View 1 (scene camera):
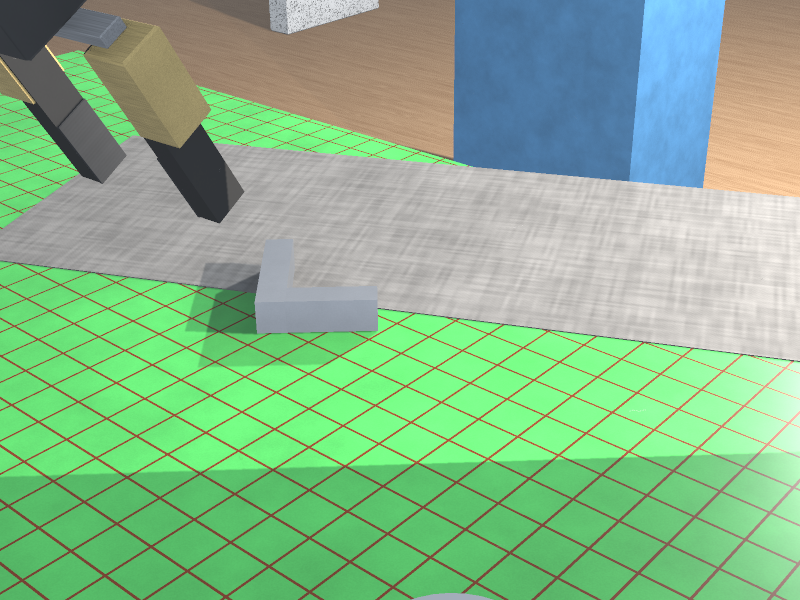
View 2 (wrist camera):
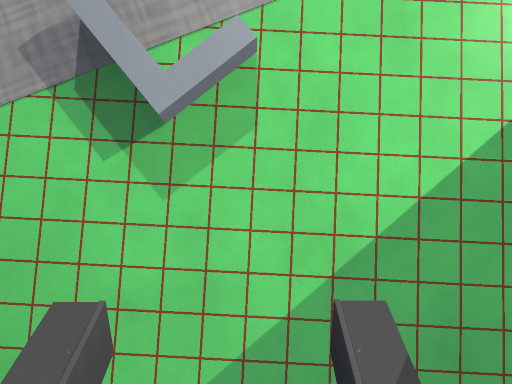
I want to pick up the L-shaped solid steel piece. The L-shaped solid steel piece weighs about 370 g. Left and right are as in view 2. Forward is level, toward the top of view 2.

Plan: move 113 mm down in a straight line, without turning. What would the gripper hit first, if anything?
Nothing
